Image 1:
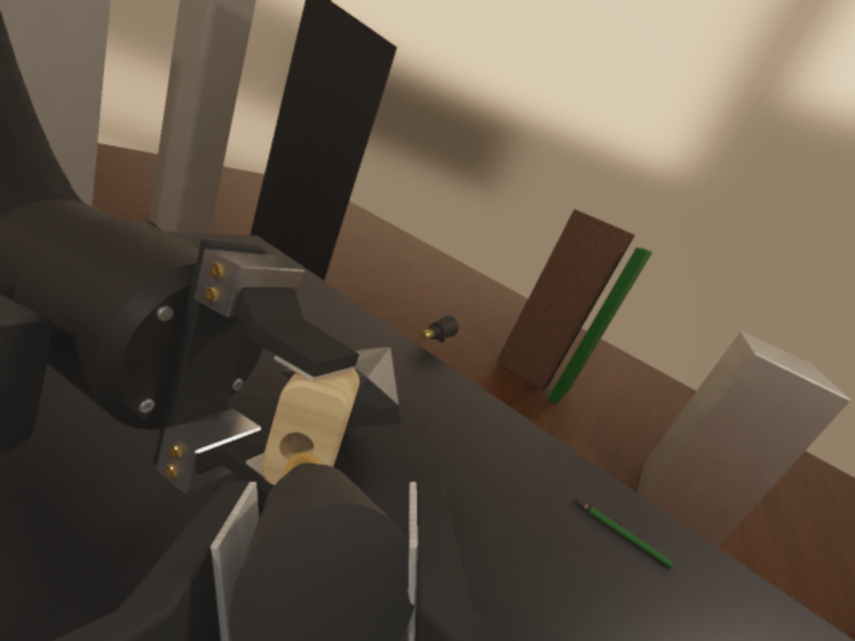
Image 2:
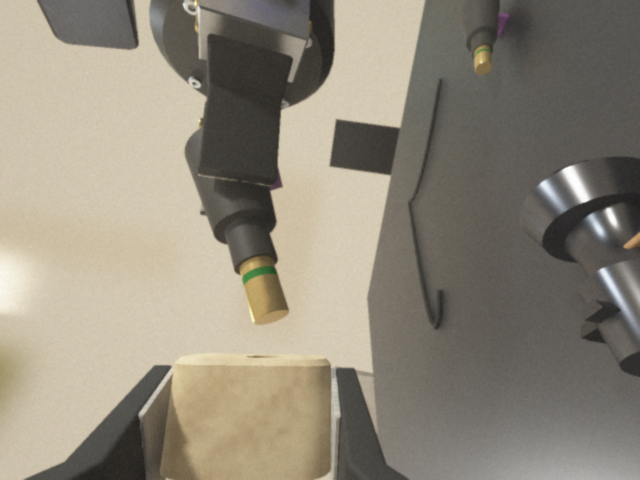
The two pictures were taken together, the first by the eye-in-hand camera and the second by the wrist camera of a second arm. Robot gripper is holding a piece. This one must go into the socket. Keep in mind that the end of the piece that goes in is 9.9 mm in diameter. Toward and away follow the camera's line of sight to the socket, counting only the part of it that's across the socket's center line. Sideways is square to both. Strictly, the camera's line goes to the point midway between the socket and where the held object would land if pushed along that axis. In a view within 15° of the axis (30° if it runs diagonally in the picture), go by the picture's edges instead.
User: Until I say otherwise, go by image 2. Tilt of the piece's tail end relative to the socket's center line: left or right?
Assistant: left
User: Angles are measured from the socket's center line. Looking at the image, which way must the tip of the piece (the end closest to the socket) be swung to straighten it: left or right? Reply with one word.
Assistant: left
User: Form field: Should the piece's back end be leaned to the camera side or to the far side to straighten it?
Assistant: The back end should be leaned 15° to the camera side.
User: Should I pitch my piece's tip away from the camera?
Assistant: Yes.
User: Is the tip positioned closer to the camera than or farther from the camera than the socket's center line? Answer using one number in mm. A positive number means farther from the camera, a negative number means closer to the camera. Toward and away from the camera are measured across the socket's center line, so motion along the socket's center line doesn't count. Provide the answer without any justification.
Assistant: 4
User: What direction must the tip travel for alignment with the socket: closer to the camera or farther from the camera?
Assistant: closer
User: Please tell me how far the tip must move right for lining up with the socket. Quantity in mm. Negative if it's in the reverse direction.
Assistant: -1
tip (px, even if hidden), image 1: [303, 470]
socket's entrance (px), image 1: [296, 447]
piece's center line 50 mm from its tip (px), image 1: [321, 556]
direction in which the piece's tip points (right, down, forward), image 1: [-0.33, 0.04, 0.94]
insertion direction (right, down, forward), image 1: [-0.04, -0.24, 0.97]
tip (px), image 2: [271, 317]
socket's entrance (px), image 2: [267, 356]
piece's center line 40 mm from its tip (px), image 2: [238, 201]
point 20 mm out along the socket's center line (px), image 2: [272, 275]
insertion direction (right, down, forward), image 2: [-0.01, 0.96, -0.29]
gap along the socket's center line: 10 mm
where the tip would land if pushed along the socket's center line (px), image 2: [269, 355]
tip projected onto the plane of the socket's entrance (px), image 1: [310, 451]
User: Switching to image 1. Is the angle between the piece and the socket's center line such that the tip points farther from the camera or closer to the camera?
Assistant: farther
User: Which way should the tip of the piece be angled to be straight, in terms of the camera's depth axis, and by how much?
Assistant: Toward the camera, 22°
